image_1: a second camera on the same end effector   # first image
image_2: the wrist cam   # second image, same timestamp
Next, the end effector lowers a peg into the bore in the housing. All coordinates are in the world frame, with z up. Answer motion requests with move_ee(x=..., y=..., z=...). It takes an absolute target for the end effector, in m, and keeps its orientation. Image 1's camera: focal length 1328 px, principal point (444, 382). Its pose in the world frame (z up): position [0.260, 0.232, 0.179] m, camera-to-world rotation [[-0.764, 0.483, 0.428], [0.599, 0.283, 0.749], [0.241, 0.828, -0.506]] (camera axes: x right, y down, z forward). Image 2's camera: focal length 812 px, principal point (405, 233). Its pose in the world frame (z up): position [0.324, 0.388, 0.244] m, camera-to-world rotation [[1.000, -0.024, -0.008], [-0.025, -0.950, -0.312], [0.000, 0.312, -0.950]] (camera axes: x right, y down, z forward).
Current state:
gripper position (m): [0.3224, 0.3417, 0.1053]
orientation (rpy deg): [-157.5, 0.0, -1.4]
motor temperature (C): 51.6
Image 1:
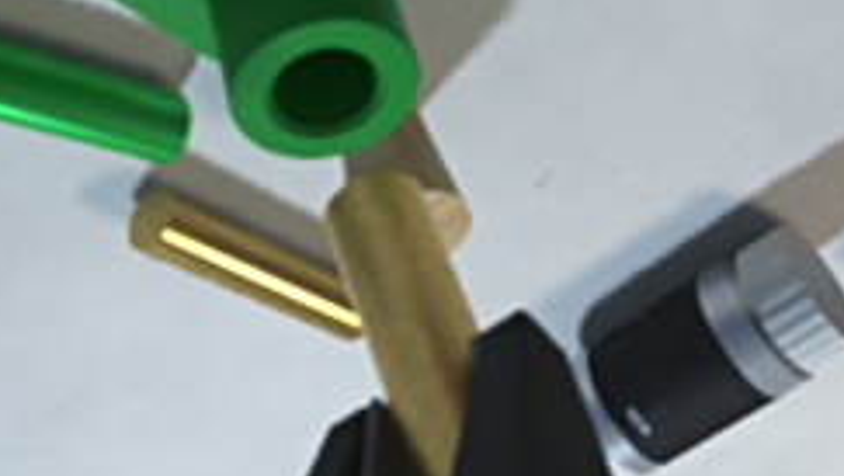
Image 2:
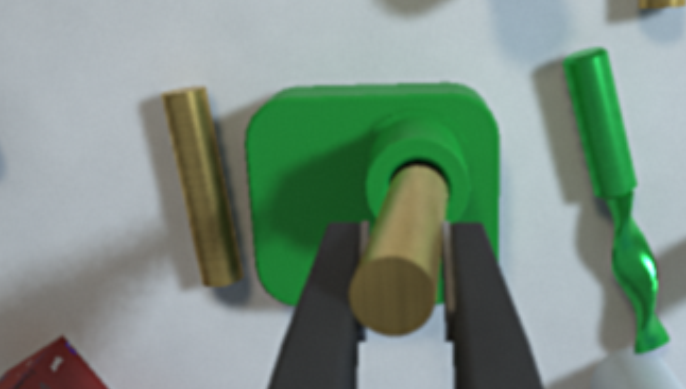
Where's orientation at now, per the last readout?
[-157.5, 0.0, -1.4]

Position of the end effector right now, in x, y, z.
[0.3224, 0.3417, 0.1053]

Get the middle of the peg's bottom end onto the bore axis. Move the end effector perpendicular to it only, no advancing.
move_ee(x=0.3224, y=0.3383, z=0.1053)
